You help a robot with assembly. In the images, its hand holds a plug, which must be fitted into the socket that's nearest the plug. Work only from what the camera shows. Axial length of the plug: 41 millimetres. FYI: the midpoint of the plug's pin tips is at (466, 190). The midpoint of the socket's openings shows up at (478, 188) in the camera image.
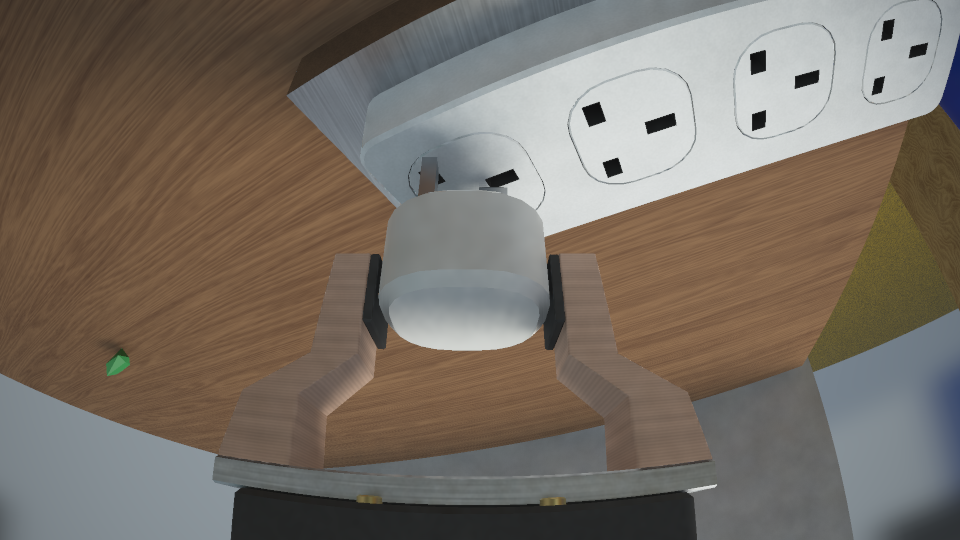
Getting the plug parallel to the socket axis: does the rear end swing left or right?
right
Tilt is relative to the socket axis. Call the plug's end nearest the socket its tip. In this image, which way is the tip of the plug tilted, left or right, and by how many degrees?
Right, 4.2 degrees
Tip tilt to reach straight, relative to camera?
1.6° away from the camera.
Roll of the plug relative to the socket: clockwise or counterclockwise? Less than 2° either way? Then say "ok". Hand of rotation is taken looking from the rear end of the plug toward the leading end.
clockwise
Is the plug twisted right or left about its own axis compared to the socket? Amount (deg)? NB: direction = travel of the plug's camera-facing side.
right, 25.8°
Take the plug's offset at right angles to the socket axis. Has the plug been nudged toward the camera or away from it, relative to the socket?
Toward it
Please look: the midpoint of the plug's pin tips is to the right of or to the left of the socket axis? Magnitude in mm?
left, 3.6 mm
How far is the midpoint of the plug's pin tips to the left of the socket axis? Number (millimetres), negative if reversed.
3.6
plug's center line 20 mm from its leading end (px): (465, 248)
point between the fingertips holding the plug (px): (465, 272)
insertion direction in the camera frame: [-0.07, -0.84, 0.54]
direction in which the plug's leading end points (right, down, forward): [0.00, -0.85, 0.52]
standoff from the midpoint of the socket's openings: 2.4 mm
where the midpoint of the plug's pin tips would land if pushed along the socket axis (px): (466, 184)
